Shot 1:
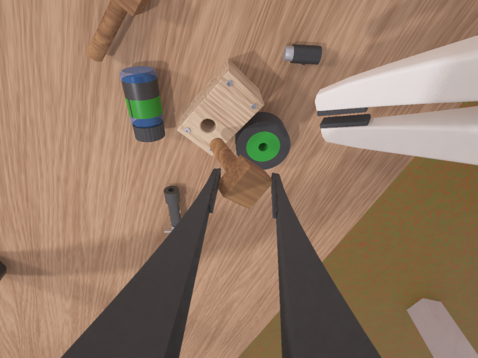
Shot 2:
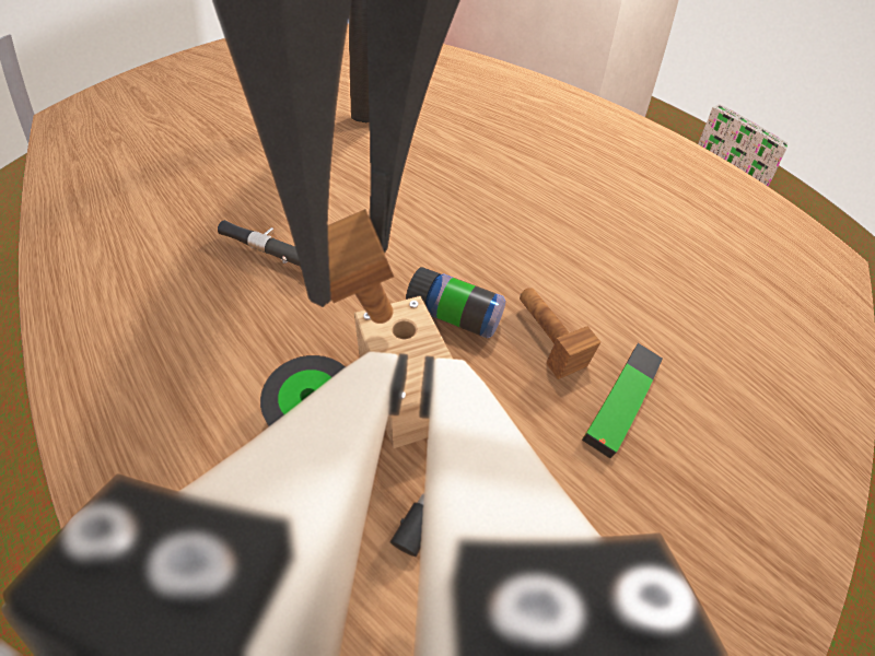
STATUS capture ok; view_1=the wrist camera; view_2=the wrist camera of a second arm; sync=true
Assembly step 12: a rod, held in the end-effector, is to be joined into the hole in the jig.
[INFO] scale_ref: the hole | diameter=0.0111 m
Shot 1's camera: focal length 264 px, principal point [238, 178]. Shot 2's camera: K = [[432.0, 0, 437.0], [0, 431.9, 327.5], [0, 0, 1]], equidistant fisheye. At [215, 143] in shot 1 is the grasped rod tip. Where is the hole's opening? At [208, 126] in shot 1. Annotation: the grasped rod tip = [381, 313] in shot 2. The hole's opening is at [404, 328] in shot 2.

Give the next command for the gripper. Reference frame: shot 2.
Tilt the rod's tail end 11.4° right and 18.1° away from the camera, pivoting on its tip. Move the rod 9.9 mm right and 0.9 mm away from the camera. Then push it straight in.
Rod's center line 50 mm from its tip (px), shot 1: [245, 183]
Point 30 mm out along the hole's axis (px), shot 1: [205, 146]
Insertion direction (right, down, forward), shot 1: [-0.04, -0.58, 0.81]
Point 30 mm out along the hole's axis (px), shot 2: [404, 281]
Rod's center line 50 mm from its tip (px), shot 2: [348, 255]
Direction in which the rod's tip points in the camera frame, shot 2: [0.11, 0.37, 0.92]
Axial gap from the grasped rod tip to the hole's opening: 11.7 mm
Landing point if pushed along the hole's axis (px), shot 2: [382, 330]
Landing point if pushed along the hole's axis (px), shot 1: [216, 136]
